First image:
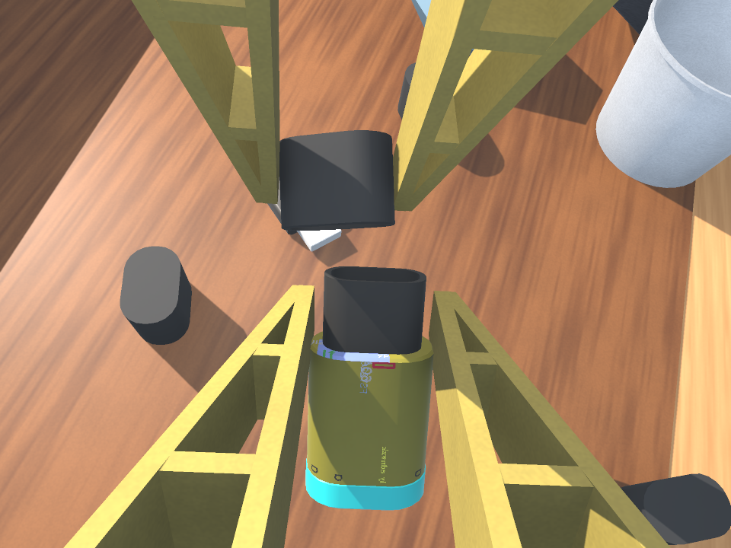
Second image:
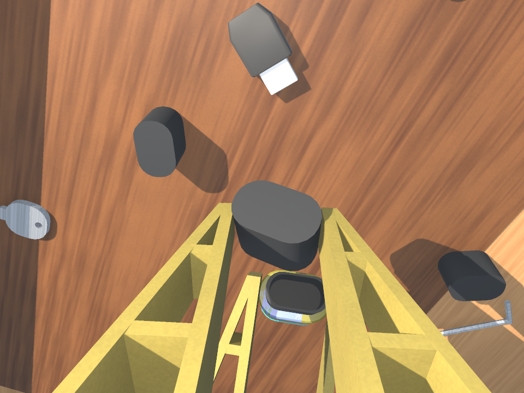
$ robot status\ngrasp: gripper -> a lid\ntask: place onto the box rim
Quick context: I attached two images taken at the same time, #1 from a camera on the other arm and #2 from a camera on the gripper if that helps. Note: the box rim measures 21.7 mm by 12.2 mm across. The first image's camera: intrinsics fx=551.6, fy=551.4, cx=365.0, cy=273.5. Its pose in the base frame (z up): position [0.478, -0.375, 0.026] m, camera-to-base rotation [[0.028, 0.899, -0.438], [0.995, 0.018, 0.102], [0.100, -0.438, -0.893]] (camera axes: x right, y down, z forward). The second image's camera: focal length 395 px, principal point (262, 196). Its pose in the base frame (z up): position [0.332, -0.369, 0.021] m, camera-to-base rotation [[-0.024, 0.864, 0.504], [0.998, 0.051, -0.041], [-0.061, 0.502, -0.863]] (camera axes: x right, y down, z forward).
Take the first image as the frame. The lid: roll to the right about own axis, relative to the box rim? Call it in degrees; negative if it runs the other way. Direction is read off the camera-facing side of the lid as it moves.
-16

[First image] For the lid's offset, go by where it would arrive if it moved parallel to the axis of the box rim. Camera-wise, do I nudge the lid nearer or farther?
nearer

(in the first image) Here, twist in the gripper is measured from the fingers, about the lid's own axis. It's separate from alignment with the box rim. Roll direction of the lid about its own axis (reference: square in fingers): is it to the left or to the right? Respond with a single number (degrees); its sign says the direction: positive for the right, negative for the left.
-23

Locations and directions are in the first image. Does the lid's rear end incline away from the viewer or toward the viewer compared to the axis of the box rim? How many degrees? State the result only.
14° away

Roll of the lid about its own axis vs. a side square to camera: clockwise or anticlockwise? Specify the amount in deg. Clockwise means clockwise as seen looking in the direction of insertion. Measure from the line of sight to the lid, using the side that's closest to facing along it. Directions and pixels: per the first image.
18° clockwise
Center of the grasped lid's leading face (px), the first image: (338, 227)
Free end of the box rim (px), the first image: (375, 274)
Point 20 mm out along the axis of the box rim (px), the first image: (380, 179)
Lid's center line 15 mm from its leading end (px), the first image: (335, 163)
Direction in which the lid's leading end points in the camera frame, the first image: [0.04, 1.00, 0.02]
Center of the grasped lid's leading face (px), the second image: (277, 241)
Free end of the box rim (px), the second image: (297, 292)
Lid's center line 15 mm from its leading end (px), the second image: (276, 218)
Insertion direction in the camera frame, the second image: [0.02, 0.32, 0.95]
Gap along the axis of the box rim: 7.1 mm
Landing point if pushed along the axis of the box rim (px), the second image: (277, 245)
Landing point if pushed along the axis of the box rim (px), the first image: (337, 256)

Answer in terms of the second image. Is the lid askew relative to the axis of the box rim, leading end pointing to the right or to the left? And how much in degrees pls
2° right

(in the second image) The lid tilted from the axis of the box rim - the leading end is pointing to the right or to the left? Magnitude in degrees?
2° right
